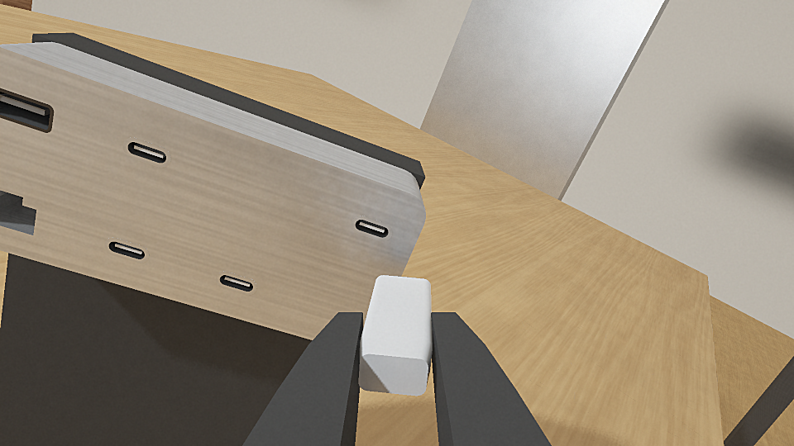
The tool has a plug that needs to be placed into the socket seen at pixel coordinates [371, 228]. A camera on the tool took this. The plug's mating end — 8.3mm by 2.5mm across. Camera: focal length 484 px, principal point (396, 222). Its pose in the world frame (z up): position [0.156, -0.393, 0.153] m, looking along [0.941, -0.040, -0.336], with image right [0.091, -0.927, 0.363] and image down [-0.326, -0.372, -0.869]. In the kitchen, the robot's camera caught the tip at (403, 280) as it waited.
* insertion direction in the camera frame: [-0.05, -0.38, 0.92]
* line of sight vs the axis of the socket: 23°
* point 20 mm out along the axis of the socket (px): (371, 264)
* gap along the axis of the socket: 5 mm
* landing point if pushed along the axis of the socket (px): (402, 272)
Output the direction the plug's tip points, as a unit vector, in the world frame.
[1.00, 0.01, -0.07]
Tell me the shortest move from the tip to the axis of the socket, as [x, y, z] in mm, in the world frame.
[-1.8, 11.9, 9.0]
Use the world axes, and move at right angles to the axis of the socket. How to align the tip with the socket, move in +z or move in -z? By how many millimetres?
+z, 9 mm
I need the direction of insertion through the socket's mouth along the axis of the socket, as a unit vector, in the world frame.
[0.99, 0.15, 0.00]
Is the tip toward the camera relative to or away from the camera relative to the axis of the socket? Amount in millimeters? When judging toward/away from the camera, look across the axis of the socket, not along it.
away, 13 mm
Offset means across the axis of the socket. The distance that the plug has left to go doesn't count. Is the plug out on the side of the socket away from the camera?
Yes
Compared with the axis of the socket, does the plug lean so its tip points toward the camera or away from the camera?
away
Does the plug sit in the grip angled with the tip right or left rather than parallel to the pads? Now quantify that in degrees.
right, 3°
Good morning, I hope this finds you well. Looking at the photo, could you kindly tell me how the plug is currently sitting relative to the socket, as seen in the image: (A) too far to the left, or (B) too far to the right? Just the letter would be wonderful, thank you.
B
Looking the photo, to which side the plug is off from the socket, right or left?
Right
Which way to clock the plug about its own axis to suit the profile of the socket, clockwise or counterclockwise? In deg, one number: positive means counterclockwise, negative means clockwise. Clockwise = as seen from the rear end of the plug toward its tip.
-17
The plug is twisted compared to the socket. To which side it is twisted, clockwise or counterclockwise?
Counterclockwise
